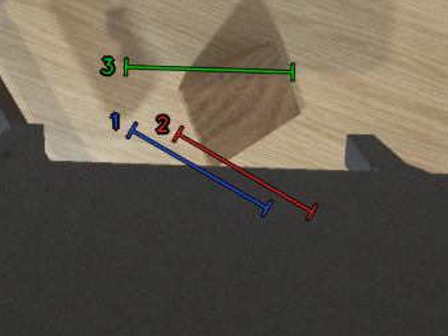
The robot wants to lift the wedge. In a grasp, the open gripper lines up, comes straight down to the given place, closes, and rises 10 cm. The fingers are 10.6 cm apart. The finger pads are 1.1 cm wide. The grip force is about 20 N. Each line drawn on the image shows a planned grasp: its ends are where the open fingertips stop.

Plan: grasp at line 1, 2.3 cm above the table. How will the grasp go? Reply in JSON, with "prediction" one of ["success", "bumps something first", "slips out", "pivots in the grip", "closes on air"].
{"prediction": "closes on air"}
